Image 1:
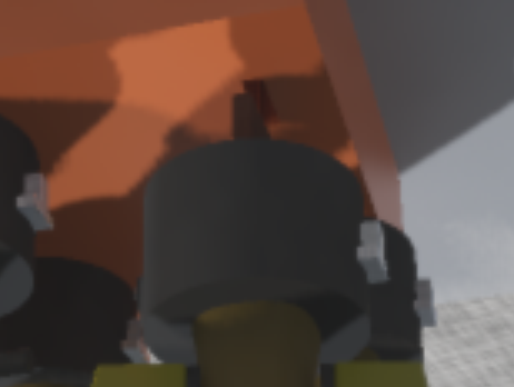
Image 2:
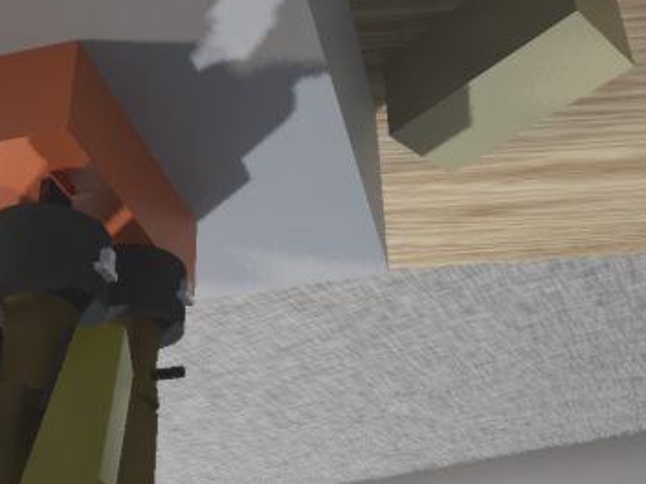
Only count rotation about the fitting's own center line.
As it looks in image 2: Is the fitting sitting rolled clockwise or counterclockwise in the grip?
Counterclockwise
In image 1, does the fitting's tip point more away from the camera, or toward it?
Away
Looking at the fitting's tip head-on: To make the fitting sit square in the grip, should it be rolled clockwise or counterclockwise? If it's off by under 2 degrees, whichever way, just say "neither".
Counterclockwise
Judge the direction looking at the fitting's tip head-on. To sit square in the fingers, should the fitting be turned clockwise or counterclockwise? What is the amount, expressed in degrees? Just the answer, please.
15 degrees counterclockwise
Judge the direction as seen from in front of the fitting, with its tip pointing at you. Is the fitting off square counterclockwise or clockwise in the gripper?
Clockwise
